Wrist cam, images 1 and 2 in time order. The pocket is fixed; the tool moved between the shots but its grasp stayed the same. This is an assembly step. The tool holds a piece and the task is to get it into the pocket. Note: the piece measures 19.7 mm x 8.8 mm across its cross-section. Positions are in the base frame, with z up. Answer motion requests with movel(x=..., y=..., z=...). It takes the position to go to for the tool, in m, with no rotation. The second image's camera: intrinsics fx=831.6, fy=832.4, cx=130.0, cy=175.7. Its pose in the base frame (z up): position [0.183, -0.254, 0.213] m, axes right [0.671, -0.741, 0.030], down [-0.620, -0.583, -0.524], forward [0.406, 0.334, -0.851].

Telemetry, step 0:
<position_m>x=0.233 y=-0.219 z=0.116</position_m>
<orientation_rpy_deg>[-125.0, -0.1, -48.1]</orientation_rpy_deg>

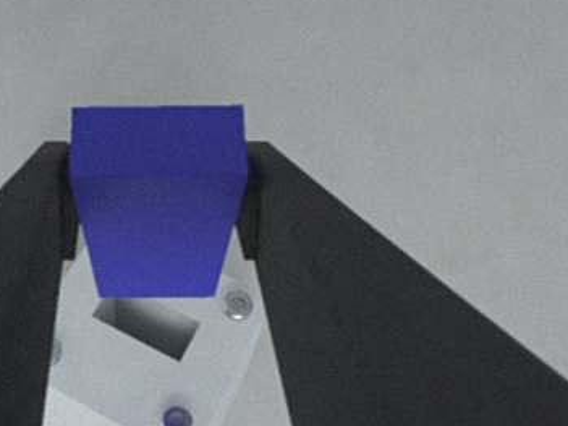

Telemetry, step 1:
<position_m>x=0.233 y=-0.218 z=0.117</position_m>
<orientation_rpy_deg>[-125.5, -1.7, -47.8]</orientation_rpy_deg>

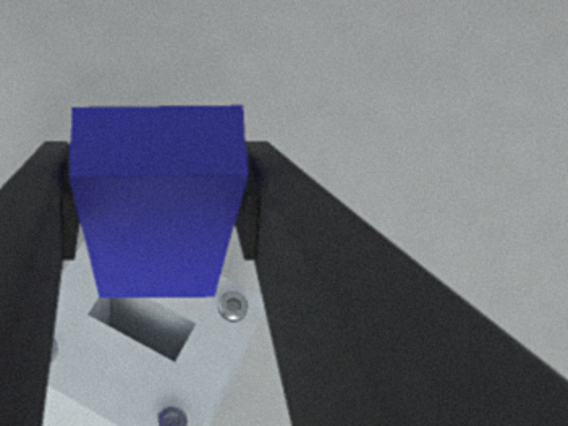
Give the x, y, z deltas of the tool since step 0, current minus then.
x=0.000 y=0.001 z=0.001
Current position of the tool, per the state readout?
x=0.233 y=-0.218 z=0.117
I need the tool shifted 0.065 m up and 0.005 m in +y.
movel(x=0.233, y=-0.213, z=0.182)
